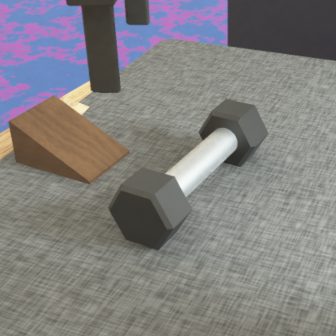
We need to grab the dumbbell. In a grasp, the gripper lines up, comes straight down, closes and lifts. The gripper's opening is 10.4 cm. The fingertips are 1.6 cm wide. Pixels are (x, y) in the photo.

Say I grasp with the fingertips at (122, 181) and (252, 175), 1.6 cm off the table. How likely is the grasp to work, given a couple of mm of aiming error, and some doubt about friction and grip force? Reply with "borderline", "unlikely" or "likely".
borderline
